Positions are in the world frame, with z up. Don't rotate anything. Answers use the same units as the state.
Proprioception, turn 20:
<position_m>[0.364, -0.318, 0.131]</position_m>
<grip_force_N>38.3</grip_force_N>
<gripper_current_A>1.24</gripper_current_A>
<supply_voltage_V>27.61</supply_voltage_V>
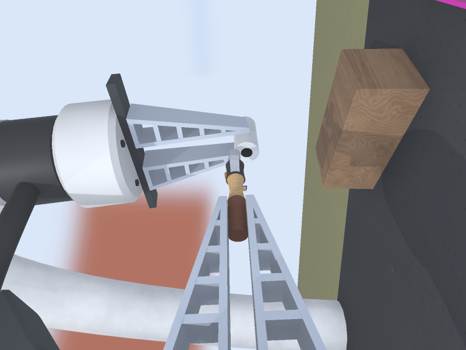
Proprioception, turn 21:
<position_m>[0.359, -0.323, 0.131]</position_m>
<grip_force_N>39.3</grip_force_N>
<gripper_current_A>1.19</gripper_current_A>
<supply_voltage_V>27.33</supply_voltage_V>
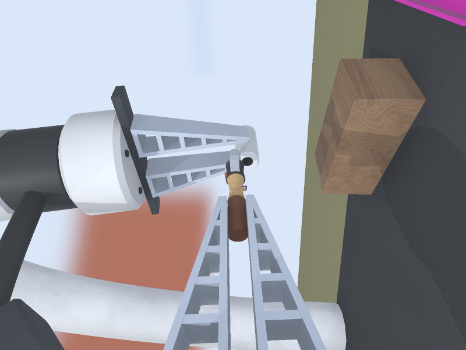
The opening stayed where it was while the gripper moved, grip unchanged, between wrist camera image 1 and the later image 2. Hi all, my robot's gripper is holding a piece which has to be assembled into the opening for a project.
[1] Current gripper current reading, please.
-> 1.19 A
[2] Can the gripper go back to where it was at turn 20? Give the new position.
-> [0.364, -0.318, 0.131]
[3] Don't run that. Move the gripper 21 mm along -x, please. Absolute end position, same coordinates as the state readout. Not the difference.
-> [0.338, -0.323, 0.131]
